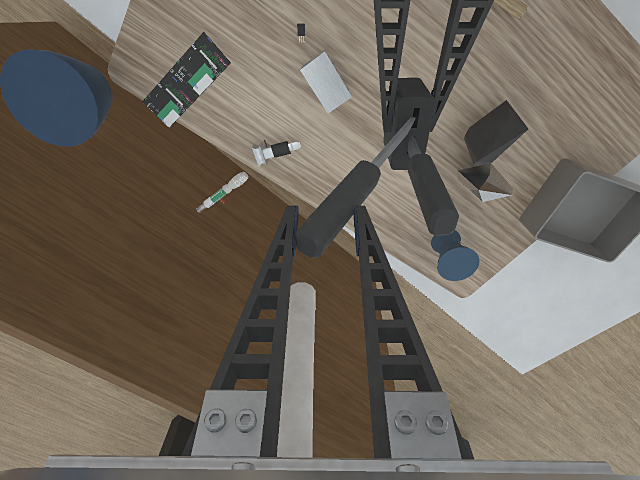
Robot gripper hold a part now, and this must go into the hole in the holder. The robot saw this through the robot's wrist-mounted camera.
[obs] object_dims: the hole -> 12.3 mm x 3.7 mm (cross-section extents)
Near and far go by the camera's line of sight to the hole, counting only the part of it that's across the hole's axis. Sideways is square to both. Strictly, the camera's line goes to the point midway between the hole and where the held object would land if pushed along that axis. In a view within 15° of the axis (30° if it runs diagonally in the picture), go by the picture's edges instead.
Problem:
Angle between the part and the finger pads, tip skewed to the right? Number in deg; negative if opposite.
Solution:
29.6
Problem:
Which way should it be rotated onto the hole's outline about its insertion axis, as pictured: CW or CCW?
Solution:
CCW
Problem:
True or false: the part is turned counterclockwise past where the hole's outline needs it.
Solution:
False
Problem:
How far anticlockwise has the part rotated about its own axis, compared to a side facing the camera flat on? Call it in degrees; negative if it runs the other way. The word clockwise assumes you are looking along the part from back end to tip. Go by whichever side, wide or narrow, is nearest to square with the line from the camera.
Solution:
16.1
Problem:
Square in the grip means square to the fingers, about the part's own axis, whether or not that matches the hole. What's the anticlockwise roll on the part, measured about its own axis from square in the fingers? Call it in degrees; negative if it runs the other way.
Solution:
-12.7
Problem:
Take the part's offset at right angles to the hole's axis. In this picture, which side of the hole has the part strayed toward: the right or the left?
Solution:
It has strayed toward the left.
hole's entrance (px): (415, 118)
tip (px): (413, 120)
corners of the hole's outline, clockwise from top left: (414, 108), (420, 108), (416, 127), (410, 127)
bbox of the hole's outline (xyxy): [410, 108, 420, 127]
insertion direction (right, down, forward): [0.01, -0.63, 0.77]
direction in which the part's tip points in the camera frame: [0.51, -0.61, 0.61]
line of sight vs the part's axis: 29.7°
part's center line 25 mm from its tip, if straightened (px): (421, 137)
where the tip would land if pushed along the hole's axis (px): (413, 120)
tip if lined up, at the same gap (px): (415, 118)
